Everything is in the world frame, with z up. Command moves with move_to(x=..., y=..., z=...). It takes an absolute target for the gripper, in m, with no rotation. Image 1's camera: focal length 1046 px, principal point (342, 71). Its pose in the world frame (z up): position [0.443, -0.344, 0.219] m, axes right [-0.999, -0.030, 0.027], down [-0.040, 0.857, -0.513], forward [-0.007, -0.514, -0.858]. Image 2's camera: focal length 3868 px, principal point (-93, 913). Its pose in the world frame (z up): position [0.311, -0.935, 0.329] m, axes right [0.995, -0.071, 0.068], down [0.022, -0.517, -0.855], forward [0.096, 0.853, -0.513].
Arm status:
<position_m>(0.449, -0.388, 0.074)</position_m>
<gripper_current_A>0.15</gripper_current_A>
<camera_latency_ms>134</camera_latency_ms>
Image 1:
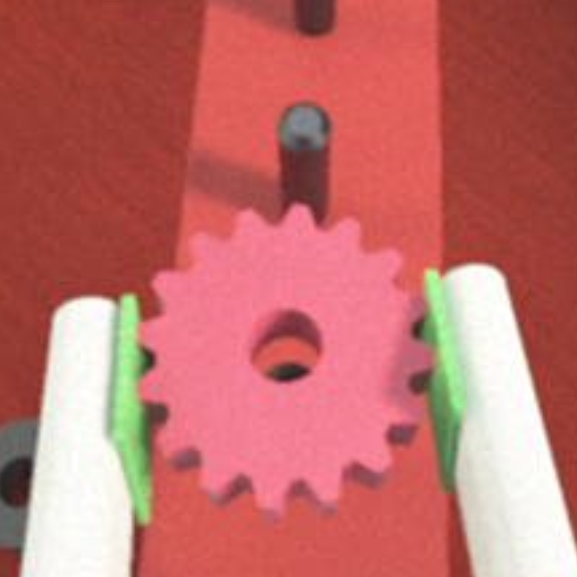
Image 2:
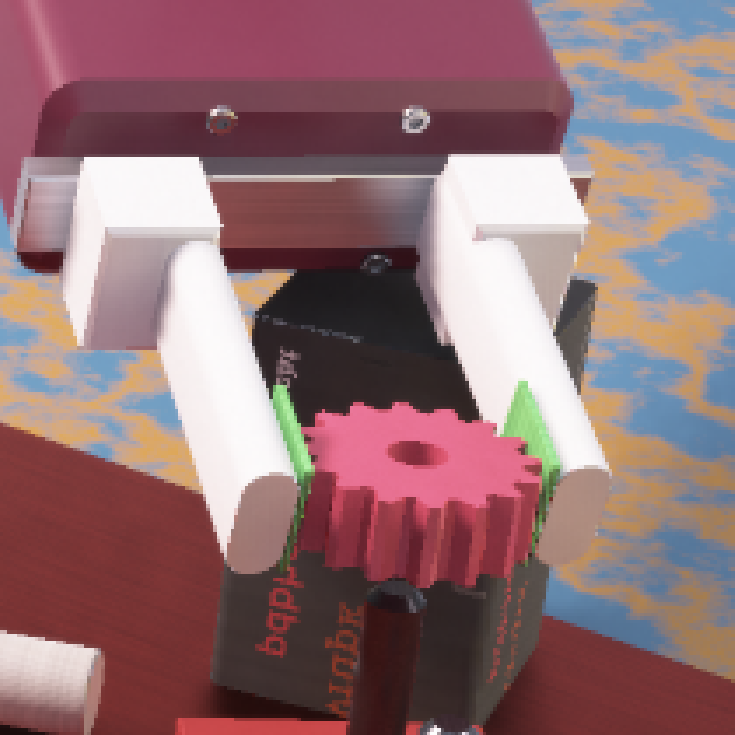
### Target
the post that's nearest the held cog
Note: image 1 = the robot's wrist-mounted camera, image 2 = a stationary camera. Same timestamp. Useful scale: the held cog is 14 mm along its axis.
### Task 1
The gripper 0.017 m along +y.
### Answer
move_to(x=0.449, y=-0.371, z=0.074)
